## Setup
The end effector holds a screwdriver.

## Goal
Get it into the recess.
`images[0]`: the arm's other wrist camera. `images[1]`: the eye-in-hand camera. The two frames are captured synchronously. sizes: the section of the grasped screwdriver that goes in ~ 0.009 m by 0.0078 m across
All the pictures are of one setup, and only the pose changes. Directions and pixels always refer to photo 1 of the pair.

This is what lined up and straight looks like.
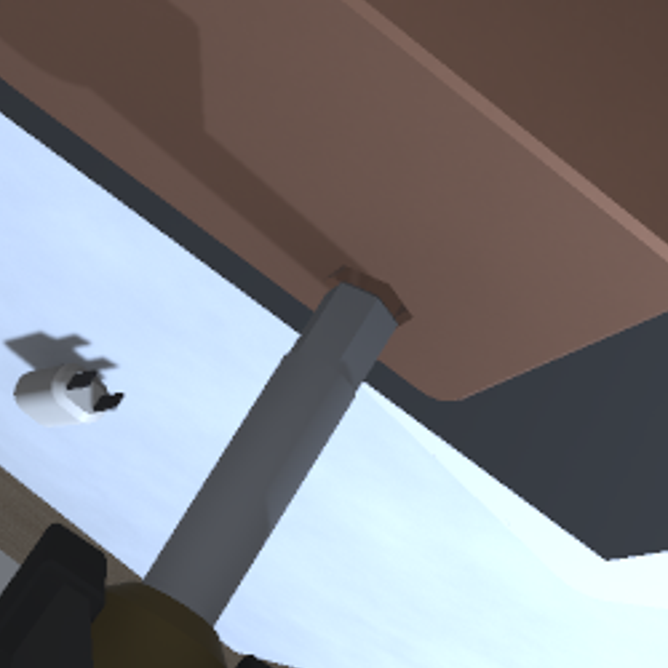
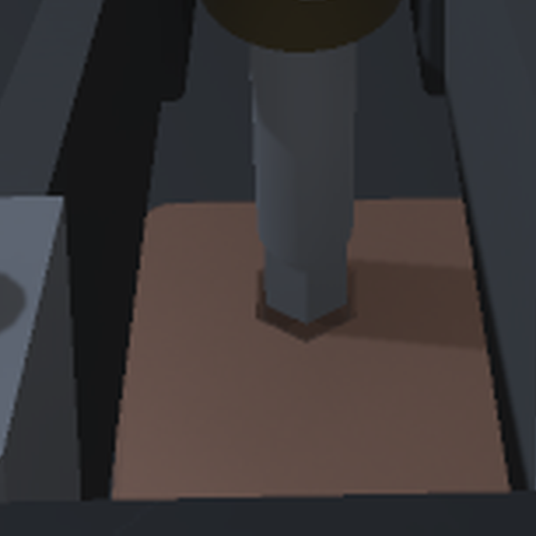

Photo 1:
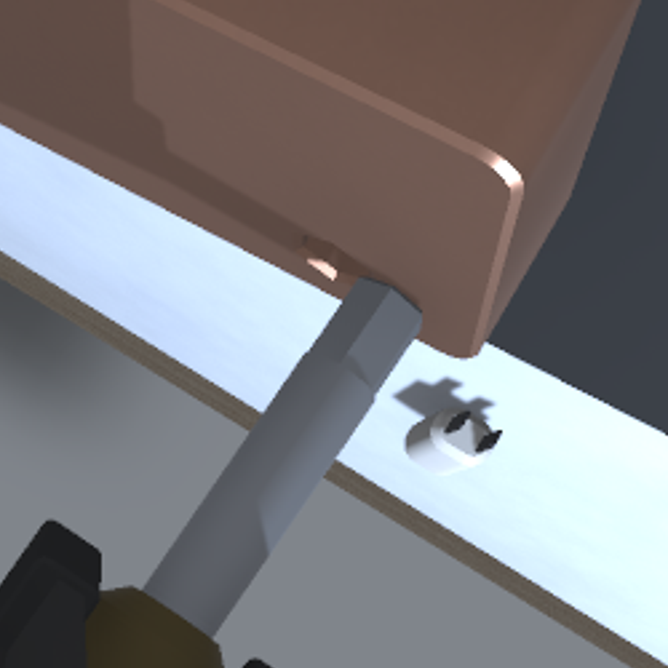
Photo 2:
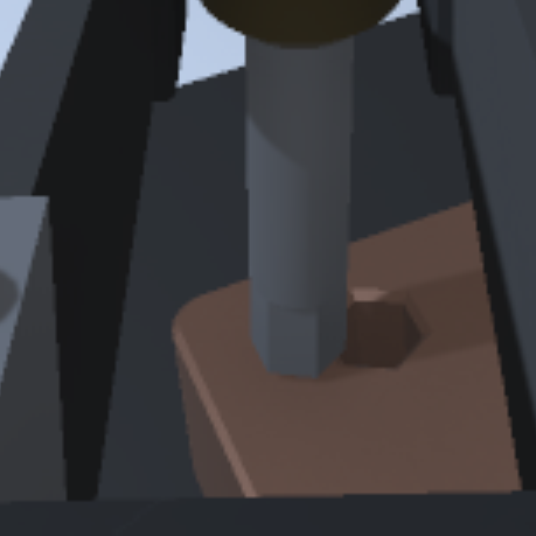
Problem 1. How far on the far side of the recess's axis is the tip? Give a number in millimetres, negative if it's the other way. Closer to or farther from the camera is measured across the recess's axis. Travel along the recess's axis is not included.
-1

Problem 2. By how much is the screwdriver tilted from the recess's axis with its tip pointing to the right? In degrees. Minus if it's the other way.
4
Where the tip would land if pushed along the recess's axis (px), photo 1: [395, 296]

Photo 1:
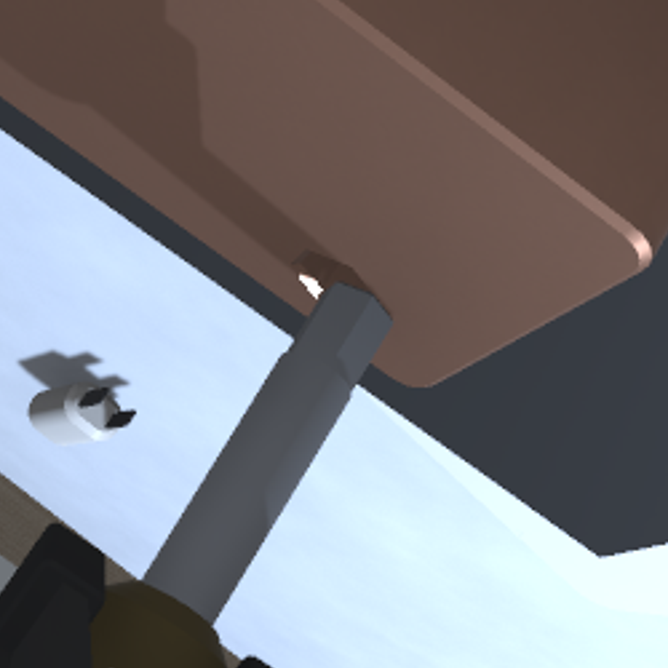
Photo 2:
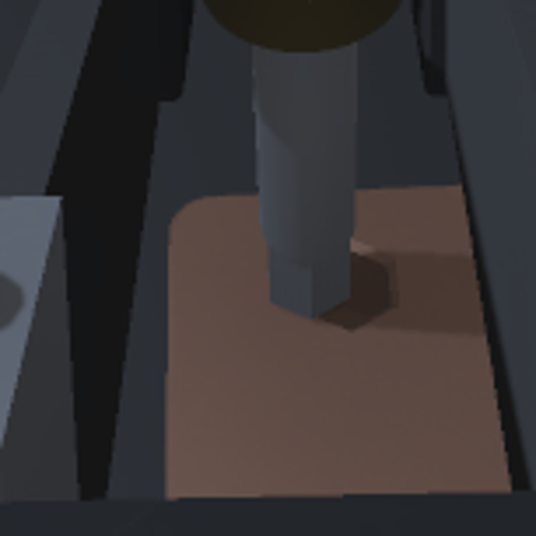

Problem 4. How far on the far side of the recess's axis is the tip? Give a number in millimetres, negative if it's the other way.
1

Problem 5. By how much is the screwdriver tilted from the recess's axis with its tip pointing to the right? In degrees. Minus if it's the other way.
0
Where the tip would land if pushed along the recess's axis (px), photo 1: [360, 303]

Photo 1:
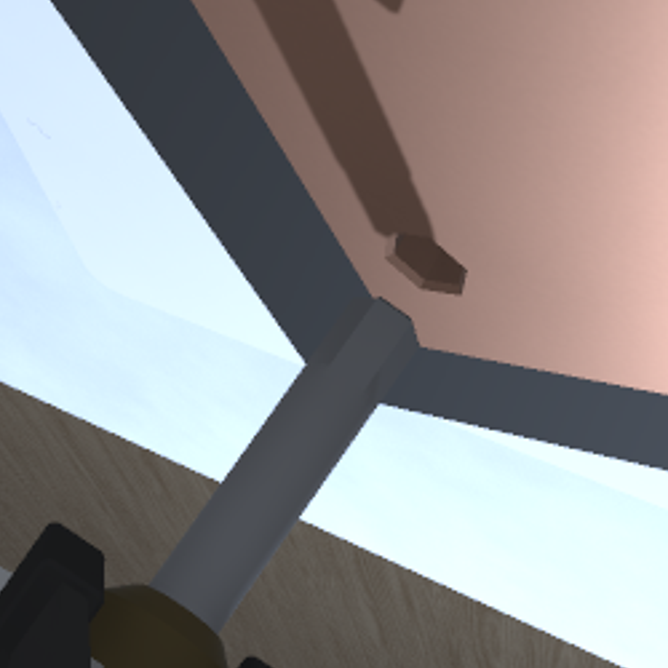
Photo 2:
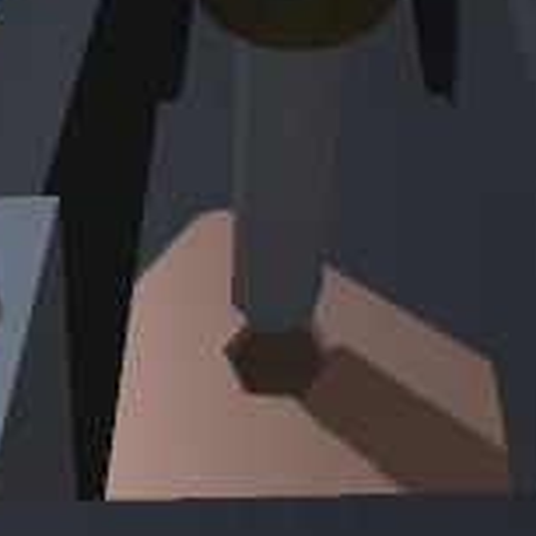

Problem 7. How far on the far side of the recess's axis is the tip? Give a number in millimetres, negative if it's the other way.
1

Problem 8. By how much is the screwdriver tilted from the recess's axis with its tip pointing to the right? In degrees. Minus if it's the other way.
3
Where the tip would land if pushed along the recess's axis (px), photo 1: [419, 268]

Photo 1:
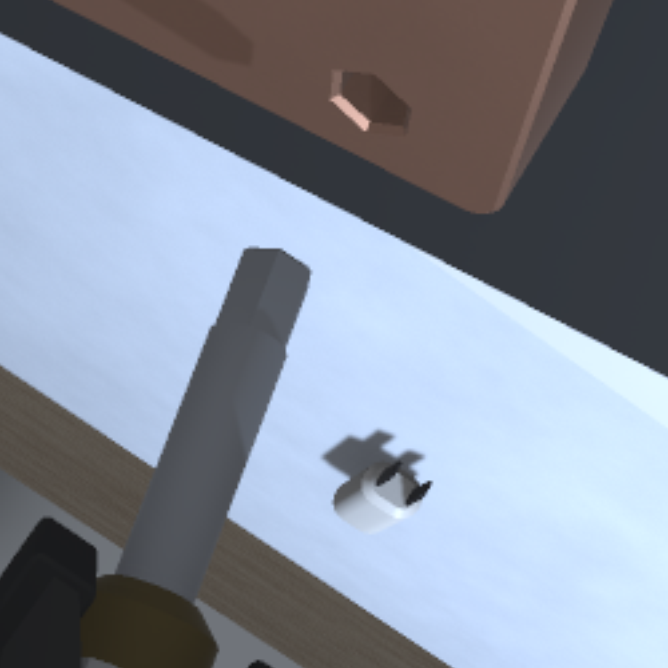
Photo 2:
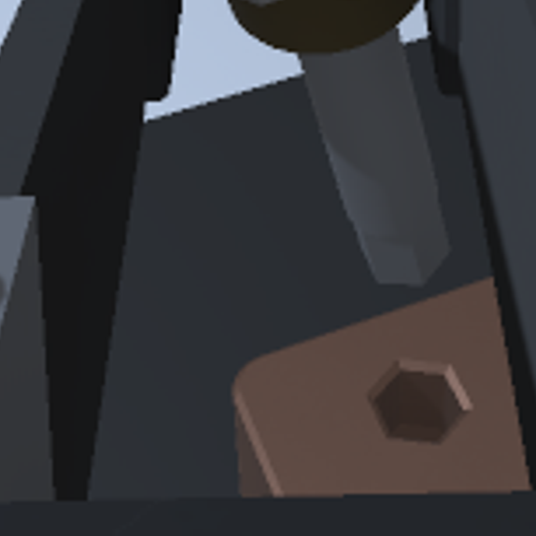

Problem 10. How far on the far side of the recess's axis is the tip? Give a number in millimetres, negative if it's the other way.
4

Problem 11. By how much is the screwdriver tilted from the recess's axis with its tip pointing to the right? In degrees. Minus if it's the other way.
-10
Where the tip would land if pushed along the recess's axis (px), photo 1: [366, 123]
